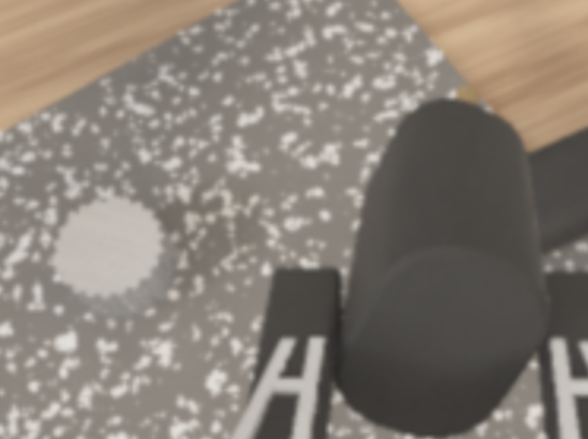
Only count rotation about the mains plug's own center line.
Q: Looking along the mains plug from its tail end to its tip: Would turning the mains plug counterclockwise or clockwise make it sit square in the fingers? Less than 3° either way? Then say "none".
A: Counterclockwise
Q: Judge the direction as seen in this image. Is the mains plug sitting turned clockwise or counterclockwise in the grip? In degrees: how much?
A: Clockwise, 25°
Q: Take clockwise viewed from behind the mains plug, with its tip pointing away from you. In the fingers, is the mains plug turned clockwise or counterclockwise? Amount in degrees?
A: Clockwise, 25°
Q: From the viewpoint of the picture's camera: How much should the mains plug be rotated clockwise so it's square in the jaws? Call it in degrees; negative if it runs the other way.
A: -25
